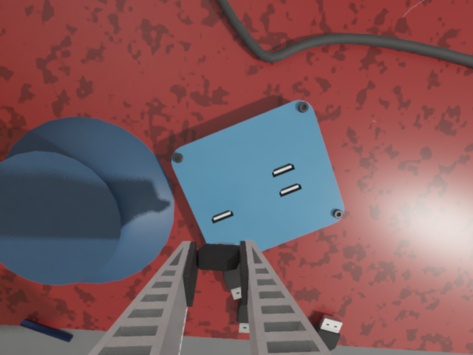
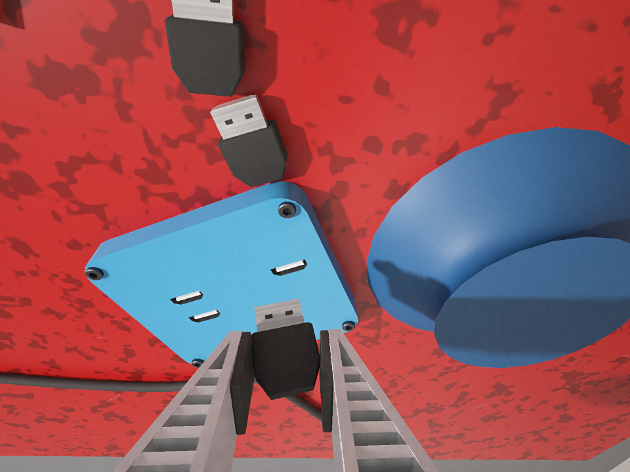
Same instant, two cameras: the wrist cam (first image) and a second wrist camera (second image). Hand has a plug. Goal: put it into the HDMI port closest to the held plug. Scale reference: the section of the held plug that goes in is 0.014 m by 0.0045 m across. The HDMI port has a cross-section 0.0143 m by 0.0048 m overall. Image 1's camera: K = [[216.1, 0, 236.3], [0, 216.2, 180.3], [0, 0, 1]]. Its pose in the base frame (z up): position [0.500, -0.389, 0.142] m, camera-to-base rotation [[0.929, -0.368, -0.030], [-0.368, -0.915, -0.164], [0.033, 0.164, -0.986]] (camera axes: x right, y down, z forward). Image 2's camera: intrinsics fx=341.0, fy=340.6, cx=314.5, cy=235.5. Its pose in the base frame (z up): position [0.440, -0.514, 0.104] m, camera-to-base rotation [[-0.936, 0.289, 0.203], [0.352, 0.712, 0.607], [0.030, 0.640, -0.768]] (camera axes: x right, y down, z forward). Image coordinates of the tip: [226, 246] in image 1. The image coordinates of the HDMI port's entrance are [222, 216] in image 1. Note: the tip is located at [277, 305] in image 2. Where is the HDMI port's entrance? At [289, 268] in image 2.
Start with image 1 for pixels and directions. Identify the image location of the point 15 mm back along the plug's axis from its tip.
[219, 255]
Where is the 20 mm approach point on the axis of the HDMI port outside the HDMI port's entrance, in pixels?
[220, 228]
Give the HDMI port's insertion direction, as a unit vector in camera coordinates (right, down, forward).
[-0.03, -0.16, 0.99]
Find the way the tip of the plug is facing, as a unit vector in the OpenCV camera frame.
[0.16, 0.03, 0.99]
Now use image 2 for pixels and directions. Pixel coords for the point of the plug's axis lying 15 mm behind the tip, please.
[285, 351]
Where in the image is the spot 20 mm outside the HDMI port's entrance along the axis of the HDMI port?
[288, 310]
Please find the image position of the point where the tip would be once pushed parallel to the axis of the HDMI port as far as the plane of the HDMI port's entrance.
[280, 252]
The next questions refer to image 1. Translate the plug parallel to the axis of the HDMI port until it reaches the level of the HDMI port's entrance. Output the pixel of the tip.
[227, 228]
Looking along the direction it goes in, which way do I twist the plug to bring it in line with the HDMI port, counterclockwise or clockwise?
Twist it 21° counterclockwise.
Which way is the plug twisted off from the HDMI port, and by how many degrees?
Clockwise, 21°
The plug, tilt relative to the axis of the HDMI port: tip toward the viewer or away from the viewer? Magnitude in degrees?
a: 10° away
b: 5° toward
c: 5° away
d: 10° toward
a
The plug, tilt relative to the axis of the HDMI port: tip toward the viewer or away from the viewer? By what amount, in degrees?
10° away
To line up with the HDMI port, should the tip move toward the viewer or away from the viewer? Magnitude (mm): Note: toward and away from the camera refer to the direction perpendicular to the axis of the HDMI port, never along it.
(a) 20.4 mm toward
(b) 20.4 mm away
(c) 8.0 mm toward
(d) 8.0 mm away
c
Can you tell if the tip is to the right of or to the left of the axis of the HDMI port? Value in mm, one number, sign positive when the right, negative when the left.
3.6
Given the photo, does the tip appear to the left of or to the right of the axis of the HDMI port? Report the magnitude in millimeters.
3.6 mm right
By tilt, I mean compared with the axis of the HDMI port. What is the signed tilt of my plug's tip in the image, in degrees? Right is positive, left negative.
12°
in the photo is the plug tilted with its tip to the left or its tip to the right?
right
